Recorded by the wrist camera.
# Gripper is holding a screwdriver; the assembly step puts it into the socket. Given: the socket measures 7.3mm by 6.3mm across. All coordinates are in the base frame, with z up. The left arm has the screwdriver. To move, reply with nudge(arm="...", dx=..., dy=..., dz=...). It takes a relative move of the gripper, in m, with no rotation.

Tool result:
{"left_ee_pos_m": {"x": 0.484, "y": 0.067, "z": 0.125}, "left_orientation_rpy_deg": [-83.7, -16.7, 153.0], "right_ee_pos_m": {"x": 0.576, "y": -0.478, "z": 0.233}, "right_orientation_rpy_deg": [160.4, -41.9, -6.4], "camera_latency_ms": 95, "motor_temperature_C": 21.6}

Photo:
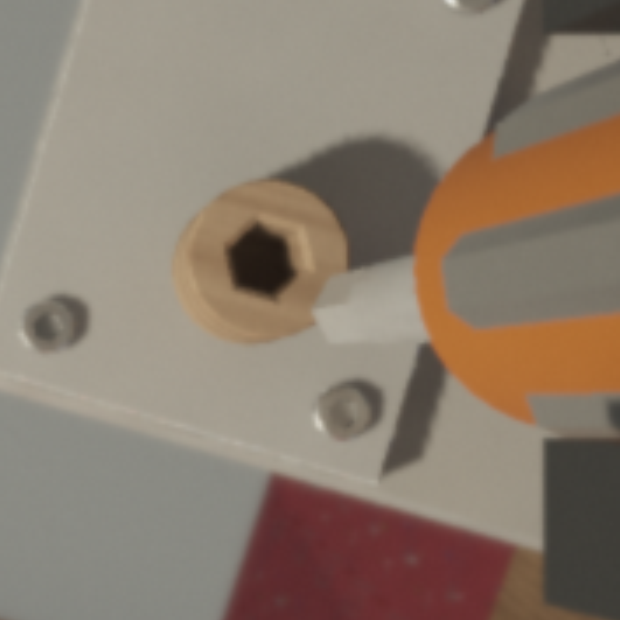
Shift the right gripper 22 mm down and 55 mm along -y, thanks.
nudge(arm="right", dx=0.000, dy=-0.055, dz=-0.022)
